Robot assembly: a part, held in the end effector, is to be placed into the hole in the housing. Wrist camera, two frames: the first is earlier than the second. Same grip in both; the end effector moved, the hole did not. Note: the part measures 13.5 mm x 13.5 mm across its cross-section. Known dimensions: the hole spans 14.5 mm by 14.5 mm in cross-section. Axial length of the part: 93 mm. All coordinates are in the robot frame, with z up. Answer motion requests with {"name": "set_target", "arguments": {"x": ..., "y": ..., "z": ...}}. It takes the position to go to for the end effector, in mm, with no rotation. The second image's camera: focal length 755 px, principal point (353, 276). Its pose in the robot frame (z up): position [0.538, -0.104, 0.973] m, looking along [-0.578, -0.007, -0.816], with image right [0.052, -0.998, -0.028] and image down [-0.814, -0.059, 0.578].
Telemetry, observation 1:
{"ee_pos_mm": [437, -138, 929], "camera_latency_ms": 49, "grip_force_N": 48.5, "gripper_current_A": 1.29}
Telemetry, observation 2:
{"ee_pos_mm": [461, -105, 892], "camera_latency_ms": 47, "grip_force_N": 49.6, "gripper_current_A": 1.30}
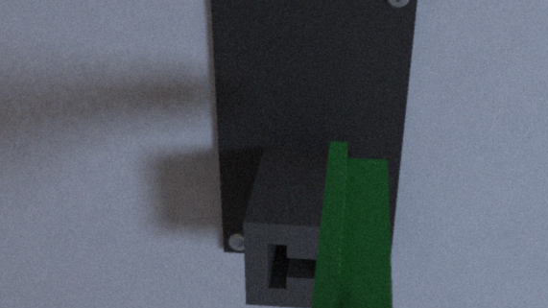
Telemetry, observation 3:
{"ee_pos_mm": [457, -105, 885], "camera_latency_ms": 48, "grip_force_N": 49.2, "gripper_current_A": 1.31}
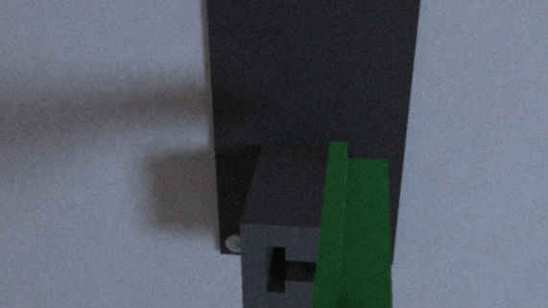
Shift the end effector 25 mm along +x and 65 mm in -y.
{"name": "set_target", "arguments": {"x": 482, "y": -170, "z": 885}}

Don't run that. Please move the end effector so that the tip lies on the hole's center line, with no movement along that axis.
{"name": "set_target", "arguments": {"x": 426, "y": -90, "z": 885}}
